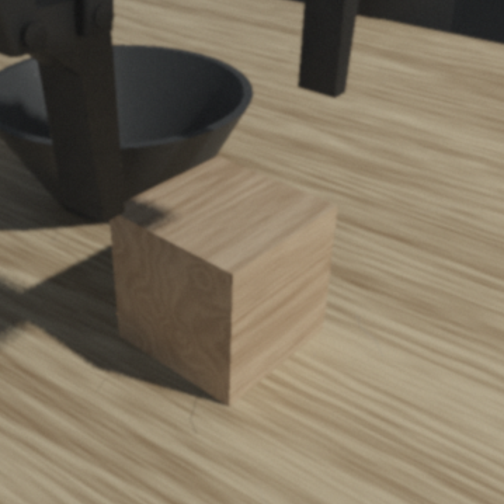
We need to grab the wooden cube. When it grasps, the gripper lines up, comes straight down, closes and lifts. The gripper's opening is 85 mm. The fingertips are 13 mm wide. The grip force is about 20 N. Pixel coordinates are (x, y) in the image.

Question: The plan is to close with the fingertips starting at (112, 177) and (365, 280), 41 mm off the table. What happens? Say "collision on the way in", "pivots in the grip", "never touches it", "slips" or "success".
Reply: success
